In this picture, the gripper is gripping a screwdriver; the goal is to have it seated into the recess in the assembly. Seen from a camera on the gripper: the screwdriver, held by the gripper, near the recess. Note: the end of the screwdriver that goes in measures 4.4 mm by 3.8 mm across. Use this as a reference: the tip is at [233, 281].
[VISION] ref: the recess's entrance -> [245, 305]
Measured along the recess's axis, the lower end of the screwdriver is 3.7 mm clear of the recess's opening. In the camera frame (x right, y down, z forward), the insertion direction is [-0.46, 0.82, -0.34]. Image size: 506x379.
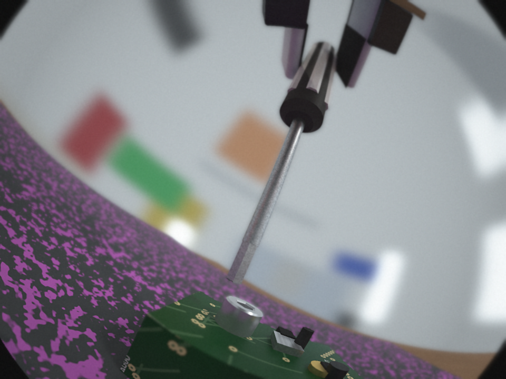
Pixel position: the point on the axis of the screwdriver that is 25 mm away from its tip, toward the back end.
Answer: [272, 190]
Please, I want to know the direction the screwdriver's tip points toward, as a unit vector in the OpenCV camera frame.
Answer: [-0.38, 0.85, -0.37]
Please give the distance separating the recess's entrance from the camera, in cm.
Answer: 4.5 cm
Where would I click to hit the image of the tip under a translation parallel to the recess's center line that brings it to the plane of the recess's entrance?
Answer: [226, 294]
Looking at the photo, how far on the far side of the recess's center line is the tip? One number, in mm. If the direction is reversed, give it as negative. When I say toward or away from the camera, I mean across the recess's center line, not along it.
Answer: 0
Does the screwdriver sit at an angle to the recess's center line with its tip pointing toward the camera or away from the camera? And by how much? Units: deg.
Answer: Toward, 1 degree
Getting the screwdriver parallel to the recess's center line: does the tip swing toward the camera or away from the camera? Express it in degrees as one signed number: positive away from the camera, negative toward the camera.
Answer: 1
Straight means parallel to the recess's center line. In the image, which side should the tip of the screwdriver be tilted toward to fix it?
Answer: Left
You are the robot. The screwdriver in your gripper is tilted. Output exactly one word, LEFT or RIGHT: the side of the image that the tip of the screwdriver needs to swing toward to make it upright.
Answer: LEFT
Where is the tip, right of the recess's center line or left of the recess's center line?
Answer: Left
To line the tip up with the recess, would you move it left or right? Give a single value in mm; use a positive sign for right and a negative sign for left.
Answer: 5
